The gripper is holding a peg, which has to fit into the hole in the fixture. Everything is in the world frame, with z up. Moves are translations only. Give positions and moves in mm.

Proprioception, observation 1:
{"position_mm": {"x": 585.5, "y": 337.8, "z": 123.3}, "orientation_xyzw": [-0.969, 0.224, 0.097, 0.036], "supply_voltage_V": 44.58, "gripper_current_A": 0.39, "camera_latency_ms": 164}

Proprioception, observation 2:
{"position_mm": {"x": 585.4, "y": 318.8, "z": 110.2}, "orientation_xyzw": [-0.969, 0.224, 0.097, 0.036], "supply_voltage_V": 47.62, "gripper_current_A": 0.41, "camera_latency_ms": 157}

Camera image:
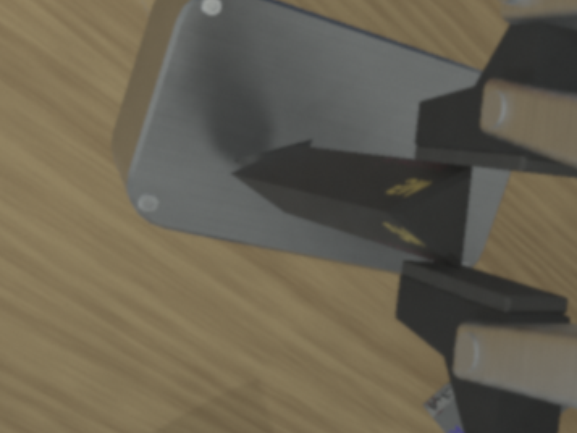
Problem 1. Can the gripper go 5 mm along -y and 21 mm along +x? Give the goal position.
{"x": 606.4, "y": 313.8, "z": 110.2}
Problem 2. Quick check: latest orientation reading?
[-0.969, 0.224, 0.097, 0.036]
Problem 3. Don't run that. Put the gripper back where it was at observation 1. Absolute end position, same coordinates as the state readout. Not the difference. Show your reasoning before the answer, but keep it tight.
Now at {"x": 585.4, "y": 318.8, "z": 110.2}
Move by {"x": 0.1, "y": 19.0, "z": 13.1}
x: 585.4 + 0.1 = 585.5
y: 318.8 + 19.0 = 337.8
z: 110.2 + 13.1 = 123.3
Final answer: {"x": 585.5, "y": 337.8, "z": 123.3}
